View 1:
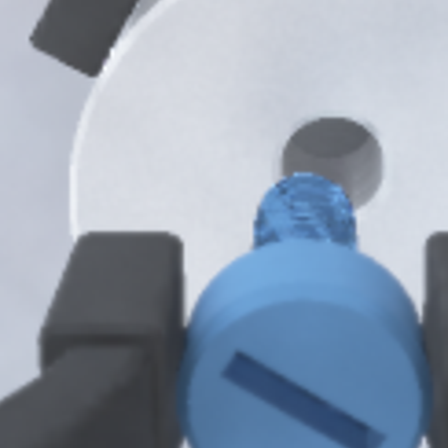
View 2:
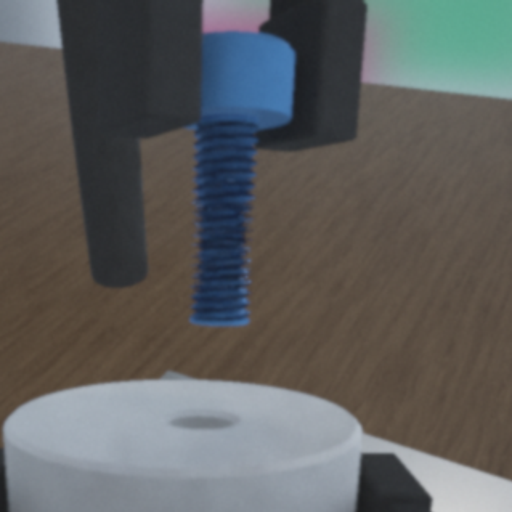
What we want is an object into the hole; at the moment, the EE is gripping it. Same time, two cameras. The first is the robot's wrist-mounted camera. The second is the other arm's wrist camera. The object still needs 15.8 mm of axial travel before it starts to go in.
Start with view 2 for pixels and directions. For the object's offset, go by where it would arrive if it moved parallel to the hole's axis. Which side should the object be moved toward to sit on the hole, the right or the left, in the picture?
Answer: left
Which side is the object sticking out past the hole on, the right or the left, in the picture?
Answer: right
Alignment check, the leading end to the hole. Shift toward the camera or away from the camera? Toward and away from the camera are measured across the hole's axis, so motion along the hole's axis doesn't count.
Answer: toward
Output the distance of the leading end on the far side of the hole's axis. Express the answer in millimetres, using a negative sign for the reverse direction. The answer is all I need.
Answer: 1.4
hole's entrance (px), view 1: [332, 169]
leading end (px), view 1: [305, 219]
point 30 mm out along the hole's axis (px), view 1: [340, 277]
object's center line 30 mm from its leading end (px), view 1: [304, 351]
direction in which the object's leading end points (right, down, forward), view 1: [0.01, -0.35, 0.94]
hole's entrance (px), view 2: [200, 418]
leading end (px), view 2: [219, 322]
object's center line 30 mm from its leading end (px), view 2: [226, 119]
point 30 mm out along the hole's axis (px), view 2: [204, 230]
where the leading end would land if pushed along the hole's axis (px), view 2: [216, 416]
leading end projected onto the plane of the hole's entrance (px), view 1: [304, 168]
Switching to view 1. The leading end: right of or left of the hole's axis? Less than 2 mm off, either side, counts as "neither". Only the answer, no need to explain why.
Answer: left
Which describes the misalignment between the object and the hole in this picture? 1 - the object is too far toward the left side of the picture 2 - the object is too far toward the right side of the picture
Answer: 1
